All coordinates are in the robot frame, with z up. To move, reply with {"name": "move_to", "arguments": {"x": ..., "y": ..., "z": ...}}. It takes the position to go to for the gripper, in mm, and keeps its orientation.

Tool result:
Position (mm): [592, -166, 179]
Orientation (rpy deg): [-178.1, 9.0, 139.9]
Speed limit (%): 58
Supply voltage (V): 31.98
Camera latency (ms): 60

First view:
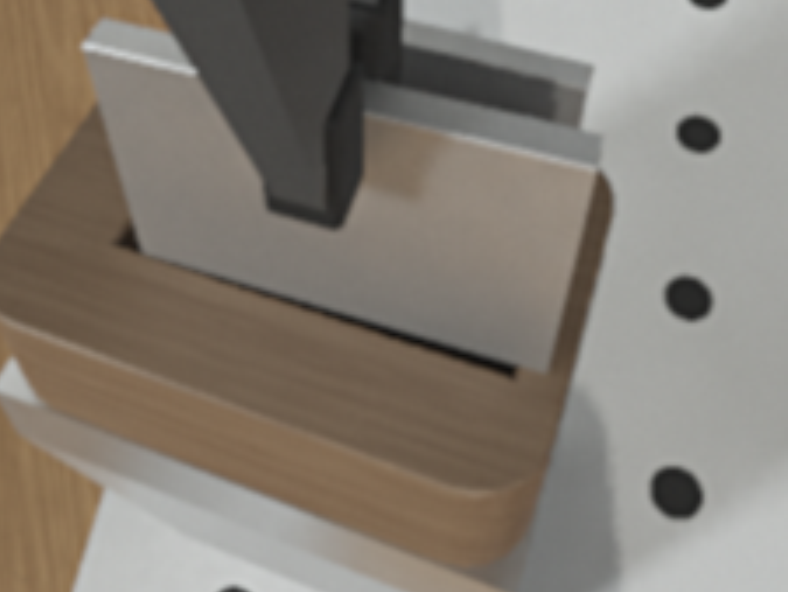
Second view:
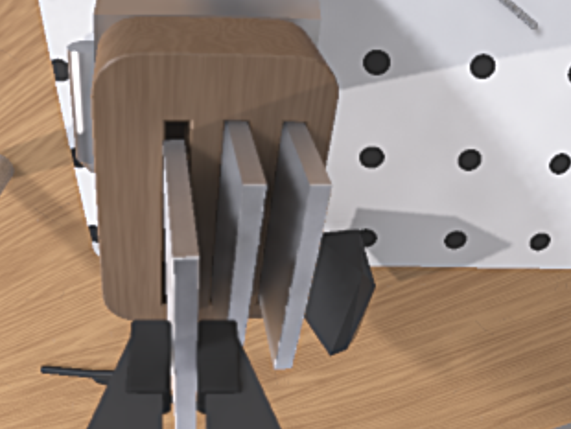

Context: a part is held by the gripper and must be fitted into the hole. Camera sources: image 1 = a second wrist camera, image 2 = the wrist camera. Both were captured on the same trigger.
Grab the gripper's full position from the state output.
[592, -166, 179]
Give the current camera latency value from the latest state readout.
60 ms
